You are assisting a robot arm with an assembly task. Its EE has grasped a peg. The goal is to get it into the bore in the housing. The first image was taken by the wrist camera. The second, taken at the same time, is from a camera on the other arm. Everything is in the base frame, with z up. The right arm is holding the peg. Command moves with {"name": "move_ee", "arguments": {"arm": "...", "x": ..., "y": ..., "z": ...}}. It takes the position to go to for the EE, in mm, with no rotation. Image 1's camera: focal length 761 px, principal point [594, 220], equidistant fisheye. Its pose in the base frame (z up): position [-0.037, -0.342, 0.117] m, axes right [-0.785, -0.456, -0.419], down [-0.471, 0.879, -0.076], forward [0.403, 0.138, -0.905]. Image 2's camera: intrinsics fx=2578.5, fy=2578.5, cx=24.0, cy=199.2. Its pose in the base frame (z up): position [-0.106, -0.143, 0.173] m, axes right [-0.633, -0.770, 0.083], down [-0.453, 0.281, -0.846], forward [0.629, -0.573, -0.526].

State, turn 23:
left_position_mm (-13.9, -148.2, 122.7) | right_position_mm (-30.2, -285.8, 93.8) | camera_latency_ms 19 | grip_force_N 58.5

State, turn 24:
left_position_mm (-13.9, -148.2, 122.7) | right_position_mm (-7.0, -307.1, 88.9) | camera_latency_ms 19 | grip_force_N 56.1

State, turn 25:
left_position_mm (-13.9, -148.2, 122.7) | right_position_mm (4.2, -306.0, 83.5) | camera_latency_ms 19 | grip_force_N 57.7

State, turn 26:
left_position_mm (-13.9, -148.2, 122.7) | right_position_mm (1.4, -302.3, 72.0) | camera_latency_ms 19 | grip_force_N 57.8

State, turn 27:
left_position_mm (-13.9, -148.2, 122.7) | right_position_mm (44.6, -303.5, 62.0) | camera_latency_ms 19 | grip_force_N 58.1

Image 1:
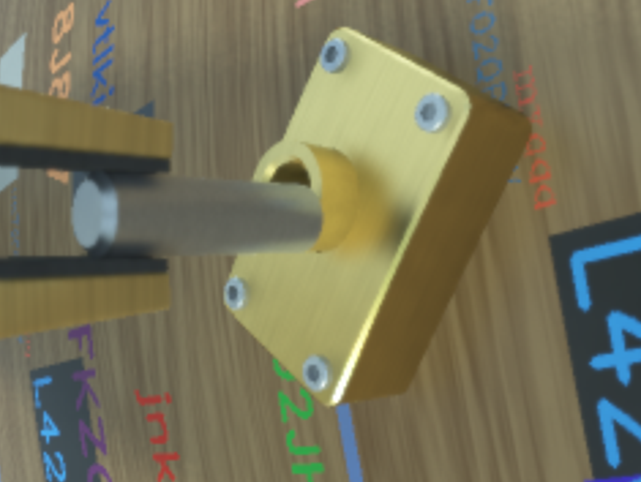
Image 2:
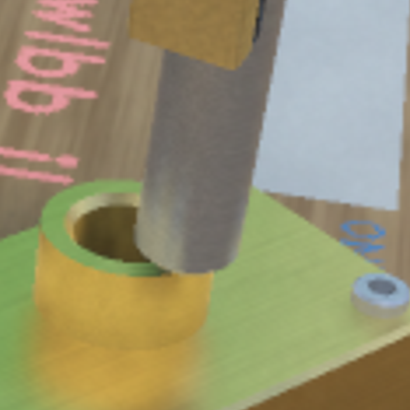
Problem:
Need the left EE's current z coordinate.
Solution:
122.7
